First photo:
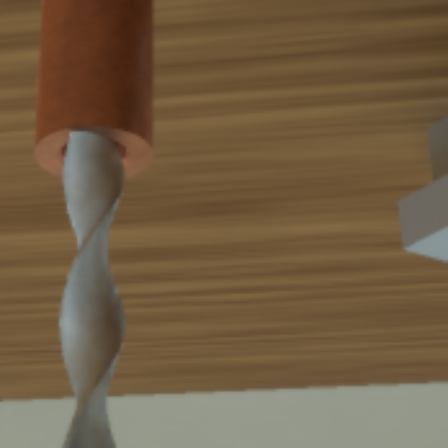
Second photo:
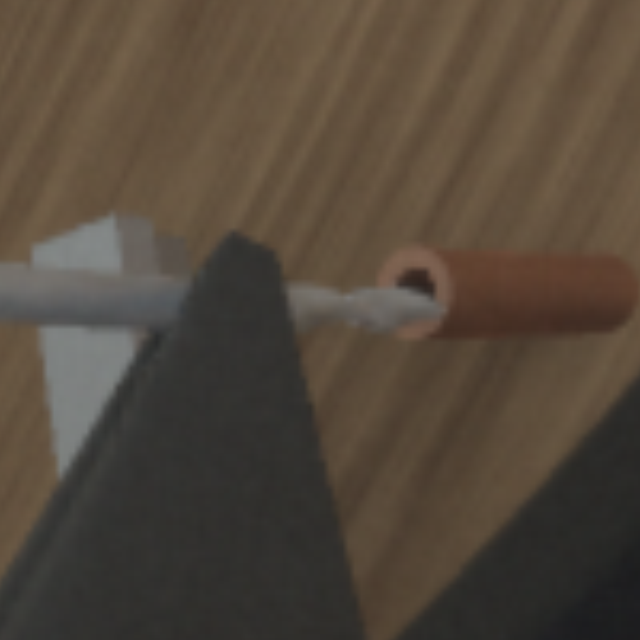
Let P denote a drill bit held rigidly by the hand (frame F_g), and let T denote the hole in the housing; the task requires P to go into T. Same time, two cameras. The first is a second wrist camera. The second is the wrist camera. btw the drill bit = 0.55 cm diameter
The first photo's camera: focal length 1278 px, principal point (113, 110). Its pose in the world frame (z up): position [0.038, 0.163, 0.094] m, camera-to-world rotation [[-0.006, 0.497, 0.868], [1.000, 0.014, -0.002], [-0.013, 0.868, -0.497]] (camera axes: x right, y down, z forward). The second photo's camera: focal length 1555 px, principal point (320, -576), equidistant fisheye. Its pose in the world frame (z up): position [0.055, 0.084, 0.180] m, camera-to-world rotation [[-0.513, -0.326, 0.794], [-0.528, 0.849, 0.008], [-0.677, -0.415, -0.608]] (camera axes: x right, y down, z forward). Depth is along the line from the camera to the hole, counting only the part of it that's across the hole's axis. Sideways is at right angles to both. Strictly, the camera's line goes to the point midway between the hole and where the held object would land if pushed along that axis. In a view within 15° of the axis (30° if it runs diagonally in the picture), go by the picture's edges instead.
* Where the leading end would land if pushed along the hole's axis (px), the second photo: (426, 310)
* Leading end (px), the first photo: (94, 142)
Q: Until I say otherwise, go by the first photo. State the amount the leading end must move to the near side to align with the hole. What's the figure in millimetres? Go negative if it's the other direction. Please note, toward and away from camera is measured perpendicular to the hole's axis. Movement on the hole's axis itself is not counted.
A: -2.9
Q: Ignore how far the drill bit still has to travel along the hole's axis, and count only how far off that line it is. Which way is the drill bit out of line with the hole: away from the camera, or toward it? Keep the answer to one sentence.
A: It is out of line toward the camera.
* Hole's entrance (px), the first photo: (94, 155)
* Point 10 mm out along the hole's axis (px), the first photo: (91, 256)
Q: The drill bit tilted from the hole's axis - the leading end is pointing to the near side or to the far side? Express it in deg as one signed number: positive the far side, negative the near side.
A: 0
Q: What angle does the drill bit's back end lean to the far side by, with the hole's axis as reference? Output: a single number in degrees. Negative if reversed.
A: 0
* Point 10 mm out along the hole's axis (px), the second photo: (353, 291)
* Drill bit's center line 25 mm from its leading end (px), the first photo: (91, 418)
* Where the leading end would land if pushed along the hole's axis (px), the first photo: (94, 140)
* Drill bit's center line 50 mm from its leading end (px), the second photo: (65, 297)
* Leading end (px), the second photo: (425, 310)
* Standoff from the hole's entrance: 0.2 mm
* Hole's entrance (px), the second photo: (412, 293)
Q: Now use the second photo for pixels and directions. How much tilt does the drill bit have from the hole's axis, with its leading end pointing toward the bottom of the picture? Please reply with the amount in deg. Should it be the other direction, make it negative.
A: 0
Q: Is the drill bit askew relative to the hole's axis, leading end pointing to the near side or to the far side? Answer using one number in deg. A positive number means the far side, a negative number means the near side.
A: 0
